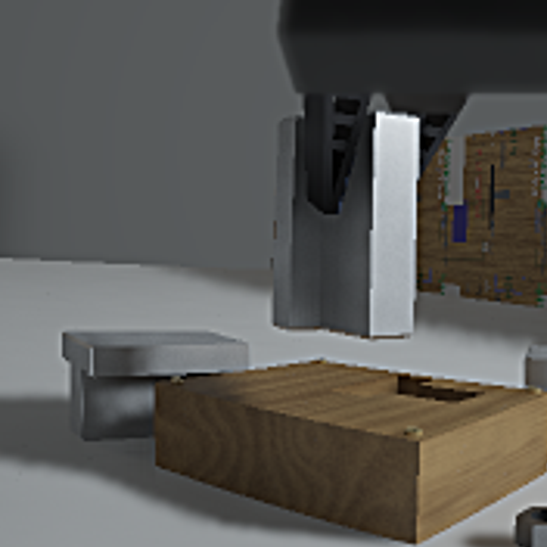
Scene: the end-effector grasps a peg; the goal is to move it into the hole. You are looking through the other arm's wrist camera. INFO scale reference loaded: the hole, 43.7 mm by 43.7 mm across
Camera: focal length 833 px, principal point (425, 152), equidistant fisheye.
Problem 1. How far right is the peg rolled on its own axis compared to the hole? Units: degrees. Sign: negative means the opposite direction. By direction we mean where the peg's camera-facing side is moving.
-20
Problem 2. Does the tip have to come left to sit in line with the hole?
no
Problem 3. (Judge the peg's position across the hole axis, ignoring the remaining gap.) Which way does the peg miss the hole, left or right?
left
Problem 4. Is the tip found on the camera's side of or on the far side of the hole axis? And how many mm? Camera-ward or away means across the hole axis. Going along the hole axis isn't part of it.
Can't tell exactly from this view: somewhere between 46.0 mm to the camera's side and 21.0 mm to the camera's side. I'd look again from closer, or from another side.
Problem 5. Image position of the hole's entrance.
(416, 390)
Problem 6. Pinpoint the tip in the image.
(355, 332)
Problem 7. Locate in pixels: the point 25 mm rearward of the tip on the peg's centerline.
(357, 253)
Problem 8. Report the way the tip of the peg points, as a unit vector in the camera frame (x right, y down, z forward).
[-0.03, 0.99, -0.11]
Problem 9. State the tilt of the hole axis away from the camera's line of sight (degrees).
79
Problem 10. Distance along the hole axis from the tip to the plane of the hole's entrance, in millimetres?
23.1 mm
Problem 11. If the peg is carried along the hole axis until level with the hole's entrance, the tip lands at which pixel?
(352, 404)
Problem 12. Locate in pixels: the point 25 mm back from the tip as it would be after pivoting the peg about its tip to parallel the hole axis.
(358, 253)
